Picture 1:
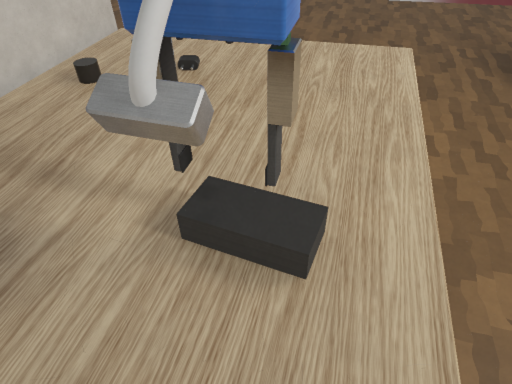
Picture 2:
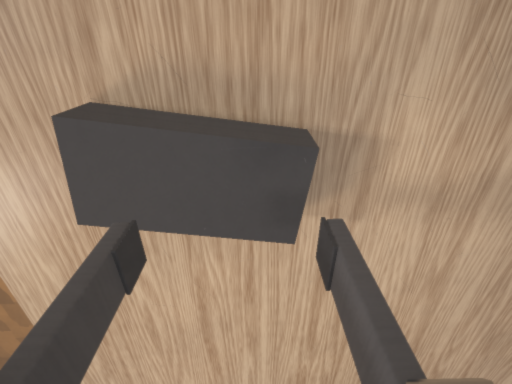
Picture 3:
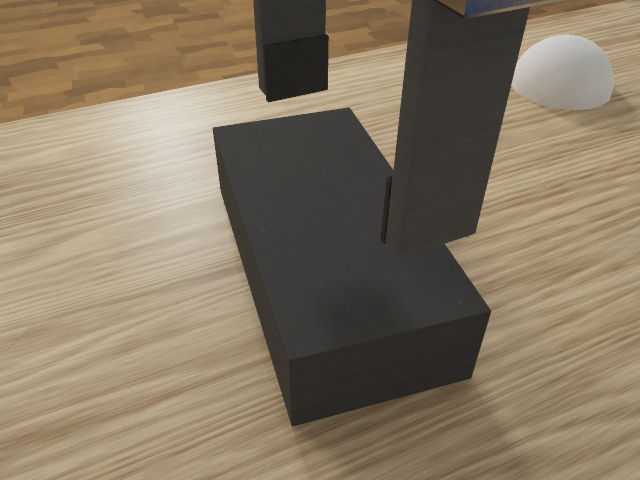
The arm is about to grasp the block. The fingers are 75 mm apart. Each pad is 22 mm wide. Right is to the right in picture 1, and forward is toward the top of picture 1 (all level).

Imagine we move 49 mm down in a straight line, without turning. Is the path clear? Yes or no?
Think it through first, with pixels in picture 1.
Path of the gripper's tip: [227, 172] to [230, 211]
Height above the table: 71 mm to 22 mm
After 37 mm, a finger hits the block at [187, 203].
Answer: No
